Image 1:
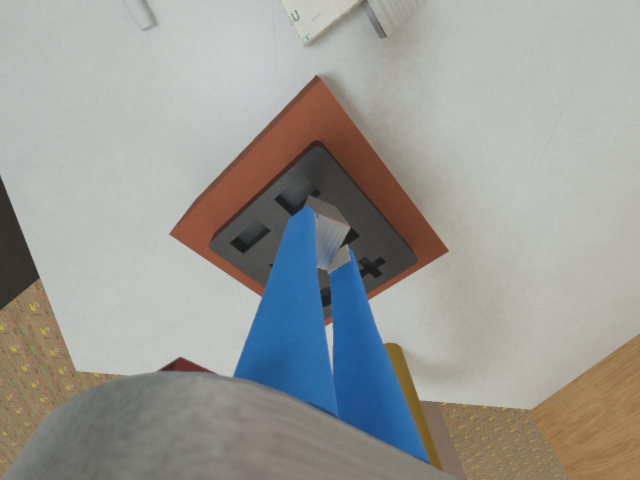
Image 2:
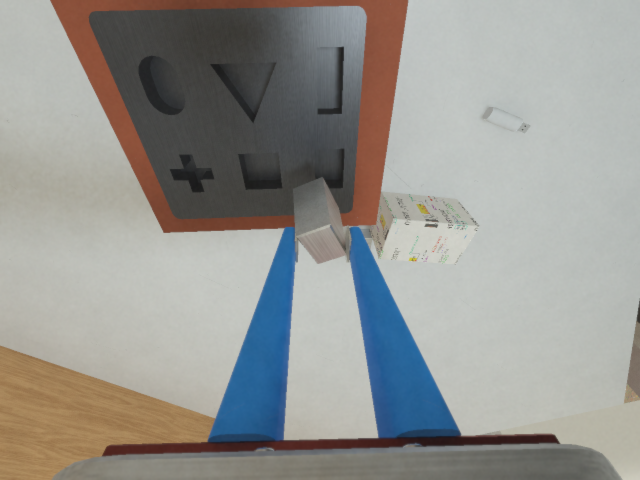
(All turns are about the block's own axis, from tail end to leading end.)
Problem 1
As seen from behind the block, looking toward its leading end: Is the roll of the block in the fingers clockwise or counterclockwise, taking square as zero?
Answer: Counterclockwise

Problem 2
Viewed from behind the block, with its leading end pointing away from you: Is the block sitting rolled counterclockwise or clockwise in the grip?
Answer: Counterclockwise
